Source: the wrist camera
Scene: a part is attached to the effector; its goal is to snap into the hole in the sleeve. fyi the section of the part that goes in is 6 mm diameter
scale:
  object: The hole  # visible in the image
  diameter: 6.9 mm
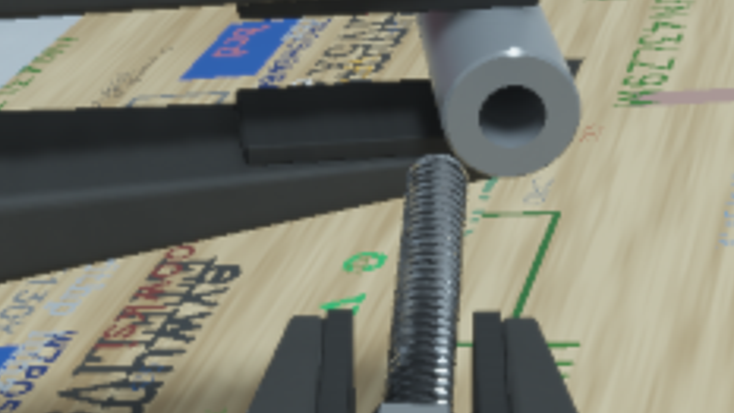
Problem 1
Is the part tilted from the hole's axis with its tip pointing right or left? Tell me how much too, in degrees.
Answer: right, 12°
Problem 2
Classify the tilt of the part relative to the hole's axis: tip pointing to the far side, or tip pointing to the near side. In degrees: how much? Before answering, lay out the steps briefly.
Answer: Tip at [437, 176]
20 mm back along its center line: [424, 322]
If it were straight, that would be at [461, 278]
The difference has a component of 37.1 px to the far side
At about 9.99 px/mm, that's 37.1 / 9.99 = 3.7 mm
Its back end leans asin(3.7 / 20) = 11° that way, so its tip points to the near side
So: near side, 11°
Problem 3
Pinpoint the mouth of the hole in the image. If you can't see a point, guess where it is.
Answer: [512, 116]
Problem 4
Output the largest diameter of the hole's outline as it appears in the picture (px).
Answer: 68 px
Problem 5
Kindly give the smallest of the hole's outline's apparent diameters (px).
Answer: 61 px
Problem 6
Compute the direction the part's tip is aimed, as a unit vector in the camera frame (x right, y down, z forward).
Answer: [0.07, -0.67, 0.74]
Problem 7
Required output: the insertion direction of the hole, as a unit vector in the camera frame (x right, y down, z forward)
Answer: [-0.09, -0.47, 0.88]
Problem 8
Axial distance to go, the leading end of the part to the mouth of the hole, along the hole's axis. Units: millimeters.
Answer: 11.5 mm
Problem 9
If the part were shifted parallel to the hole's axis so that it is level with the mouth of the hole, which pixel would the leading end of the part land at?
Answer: [426, 126]
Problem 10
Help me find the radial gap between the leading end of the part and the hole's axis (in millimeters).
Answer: 8.8 mm
